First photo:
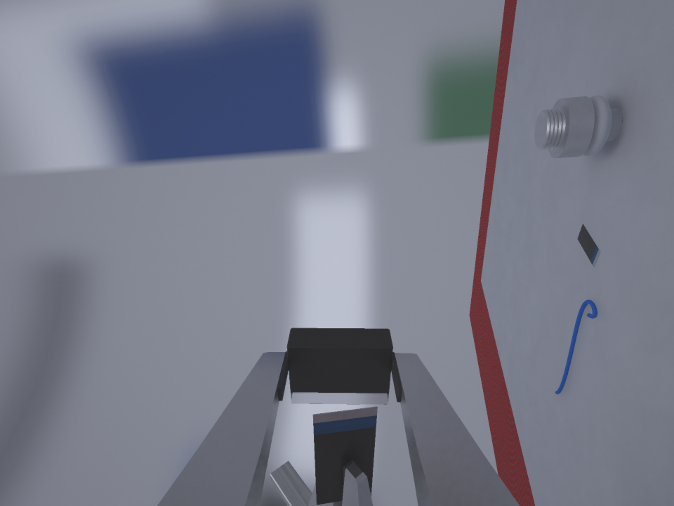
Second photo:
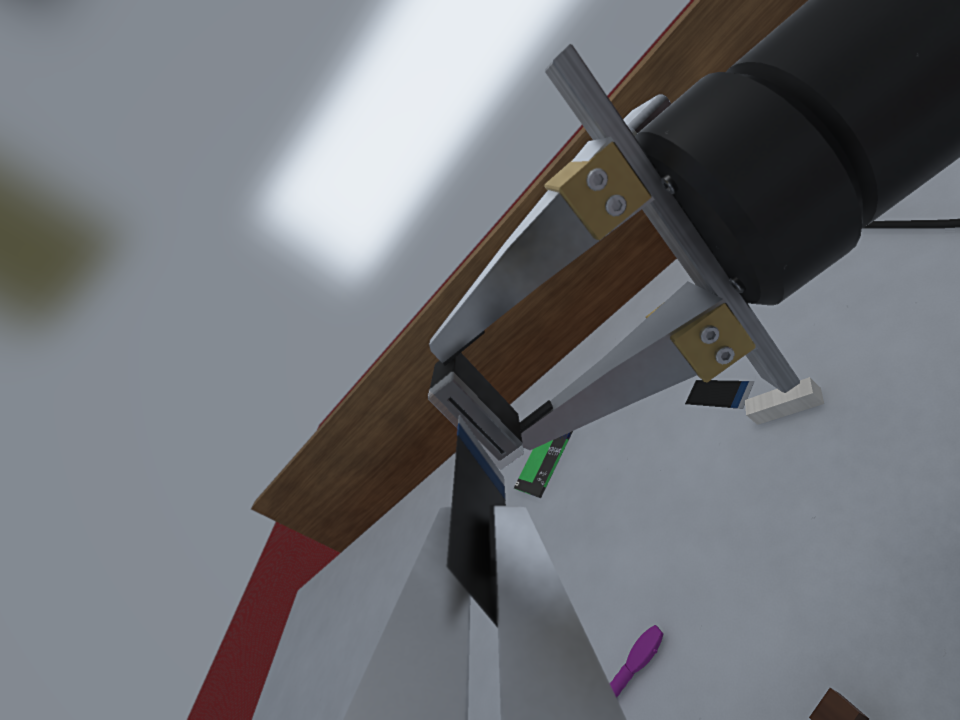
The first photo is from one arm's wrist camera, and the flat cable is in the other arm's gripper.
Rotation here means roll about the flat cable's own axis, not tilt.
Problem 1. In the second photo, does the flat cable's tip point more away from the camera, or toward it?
Away
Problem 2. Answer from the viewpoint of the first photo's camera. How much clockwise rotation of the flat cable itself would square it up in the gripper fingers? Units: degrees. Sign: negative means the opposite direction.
-31
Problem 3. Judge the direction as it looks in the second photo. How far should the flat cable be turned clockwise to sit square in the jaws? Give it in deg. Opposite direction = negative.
31
